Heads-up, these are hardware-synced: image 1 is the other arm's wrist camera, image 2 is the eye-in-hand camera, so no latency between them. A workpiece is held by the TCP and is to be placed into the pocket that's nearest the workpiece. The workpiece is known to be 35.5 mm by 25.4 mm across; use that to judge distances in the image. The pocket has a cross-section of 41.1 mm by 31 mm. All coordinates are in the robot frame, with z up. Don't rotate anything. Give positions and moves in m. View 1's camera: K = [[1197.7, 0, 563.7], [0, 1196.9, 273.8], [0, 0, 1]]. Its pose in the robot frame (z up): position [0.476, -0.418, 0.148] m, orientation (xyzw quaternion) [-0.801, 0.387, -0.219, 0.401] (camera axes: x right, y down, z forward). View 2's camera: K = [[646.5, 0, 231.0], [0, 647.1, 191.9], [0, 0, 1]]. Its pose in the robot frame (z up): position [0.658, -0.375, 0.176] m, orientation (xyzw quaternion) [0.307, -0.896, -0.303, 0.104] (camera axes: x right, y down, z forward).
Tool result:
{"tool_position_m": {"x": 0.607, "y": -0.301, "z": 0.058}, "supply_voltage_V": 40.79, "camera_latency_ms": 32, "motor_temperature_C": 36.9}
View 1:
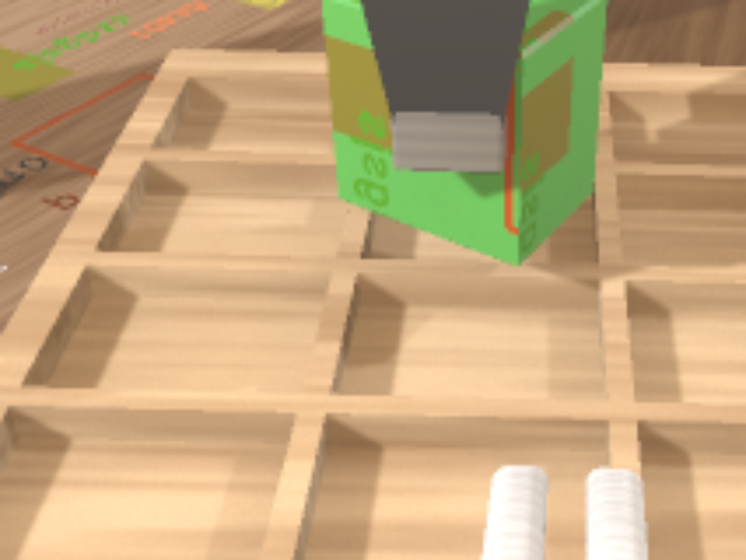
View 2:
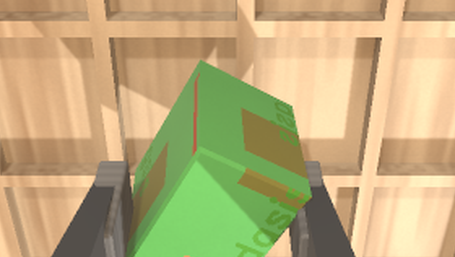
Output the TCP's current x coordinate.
0.607 m
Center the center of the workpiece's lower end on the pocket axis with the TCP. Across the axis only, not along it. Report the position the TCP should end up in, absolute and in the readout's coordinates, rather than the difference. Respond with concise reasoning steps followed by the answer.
Now at {"x": 0.607, "y": -0.301, "z": 0.058}
Move by {"x": 0.009, "y": 0.004, "z": 0.000}
x: 0.607 + 0.009 = 0.616
y: -0.301 + 0.004 = -0.297
z: 0.058 + 0.000 = 0.058
Answer: {"x": 0.616, "y": -0.297, "z": 0.058}
